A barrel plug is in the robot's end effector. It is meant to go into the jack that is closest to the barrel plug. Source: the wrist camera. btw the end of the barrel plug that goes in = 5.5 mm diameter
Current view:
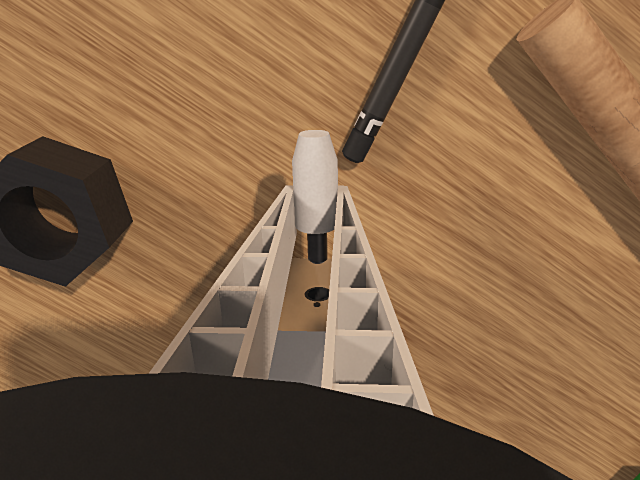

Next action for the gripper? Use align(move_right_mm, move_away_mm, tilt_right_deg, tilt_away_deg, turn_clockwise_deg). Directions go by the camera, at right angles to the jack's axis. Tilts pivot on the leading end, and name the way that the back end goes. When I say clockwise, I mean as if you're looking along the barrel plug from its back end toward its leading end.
align(-0.1, 0.1, 0, 0, 0)
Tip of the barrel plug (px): (317, 260)
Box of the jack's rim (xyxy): [307, 288, 329, 299]
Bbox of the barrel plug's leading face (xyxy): [311, 257, 324, 264]
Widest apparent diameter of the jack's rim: 22 px
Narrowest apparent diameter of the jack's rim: 11 px
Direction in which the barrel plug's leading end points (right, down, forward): [0.03, 0.90, 0.43]
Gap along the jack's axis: 10.9 mm
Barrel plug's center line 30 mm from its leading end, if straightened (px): (315, 156)
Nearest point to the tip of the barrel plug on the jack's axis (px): (317, 260)
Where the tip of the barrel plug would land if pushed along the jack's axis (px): (318, 294)
